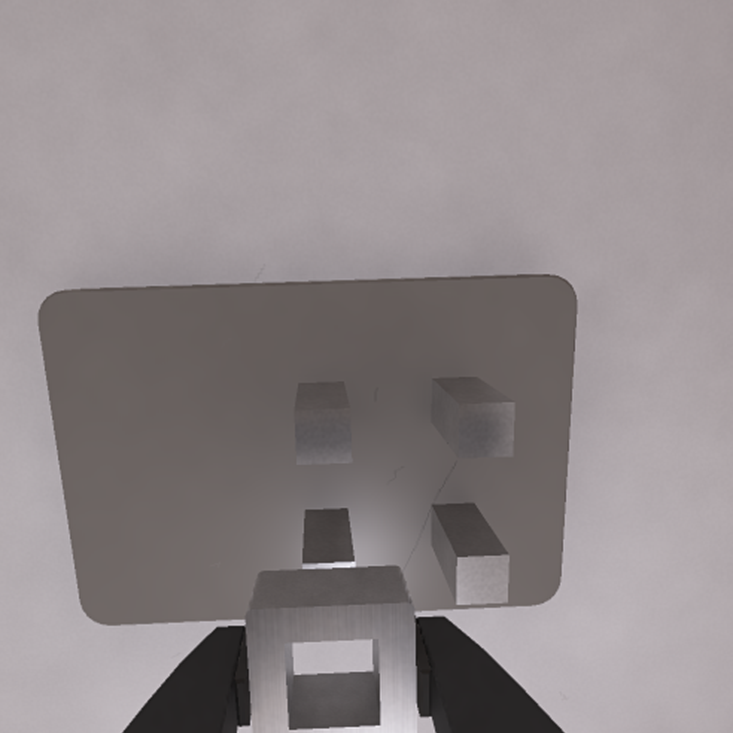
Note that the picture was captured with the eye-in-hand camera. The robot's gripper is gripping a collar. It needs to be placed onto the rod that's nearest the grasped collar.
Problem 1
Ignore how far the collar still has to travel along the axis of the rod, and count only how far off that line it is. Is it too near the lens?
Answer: Yes
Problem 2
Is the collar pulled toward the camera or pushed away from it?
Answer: pulled
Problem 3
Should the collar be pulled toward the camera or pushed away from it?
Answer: pushed
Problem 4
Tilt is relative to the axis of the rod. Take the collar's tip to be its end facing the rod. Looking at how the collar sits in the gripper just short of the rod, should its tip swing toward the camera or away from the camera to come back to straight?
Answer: Its tip should swing 5.7° toward the camera.
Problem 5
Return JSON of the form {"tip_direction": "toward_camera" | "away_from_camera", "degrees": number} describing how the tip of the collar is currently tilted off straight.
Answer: {"tip_direction": "away_from_camera", "degrees": 5.7}
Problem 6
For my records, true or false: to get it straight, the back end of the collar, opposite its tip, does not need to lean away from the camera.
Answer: False
